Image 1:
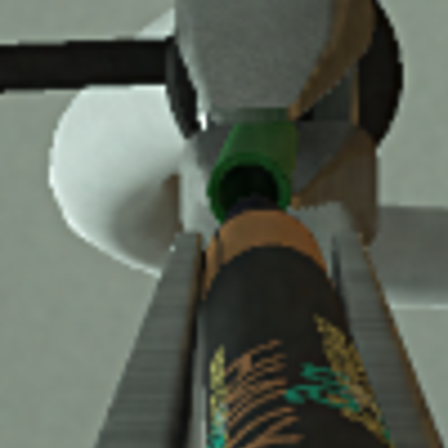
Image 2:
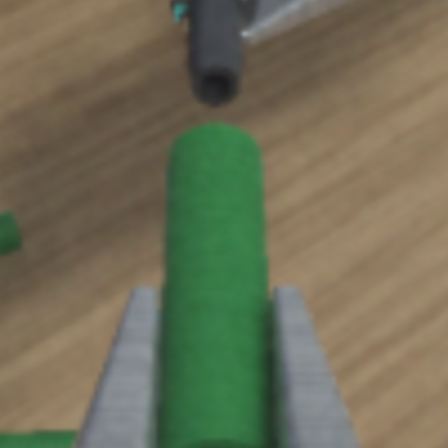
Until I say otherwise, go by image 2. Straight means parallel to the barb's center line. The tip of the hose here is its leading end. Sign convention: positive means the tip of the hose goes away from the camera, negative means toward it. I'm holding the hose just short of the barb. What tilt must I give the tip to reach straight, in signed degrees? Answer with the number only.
5.5
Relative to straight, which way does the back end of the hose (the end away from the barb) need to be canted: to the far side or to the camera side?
Camera side
